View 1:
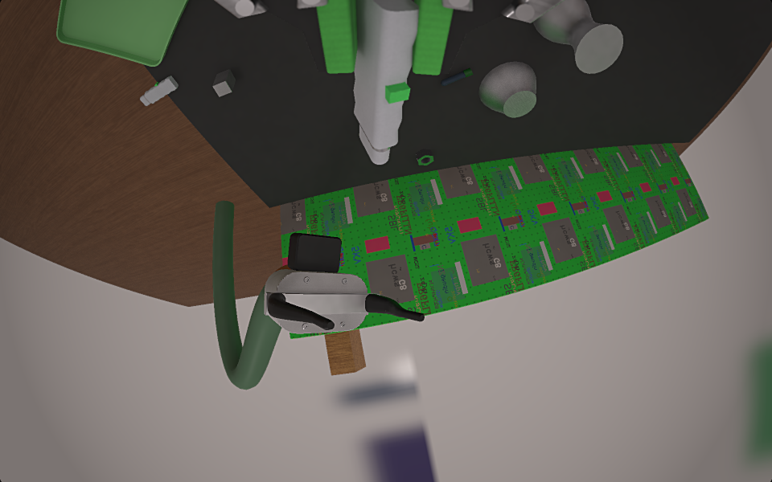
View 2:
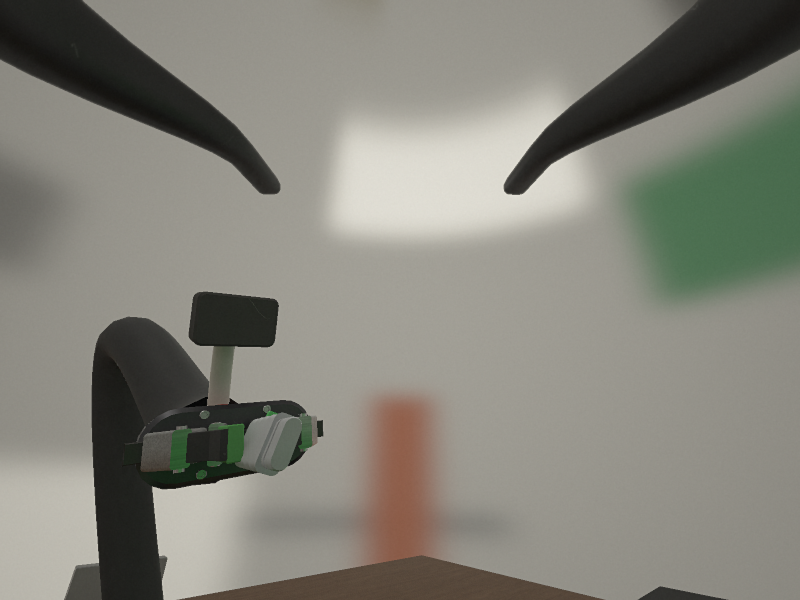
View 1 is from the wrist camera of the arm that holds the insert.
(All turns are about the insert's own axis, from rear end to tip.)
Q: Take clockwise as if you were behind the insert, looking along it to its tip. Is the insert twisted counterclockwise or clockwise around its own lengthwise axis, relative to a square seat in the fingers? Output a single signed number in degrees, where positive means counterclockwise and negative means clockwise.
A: 25
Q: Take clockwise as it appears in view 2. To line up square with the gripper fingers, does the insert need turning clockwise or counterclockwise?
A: Counterclockwise
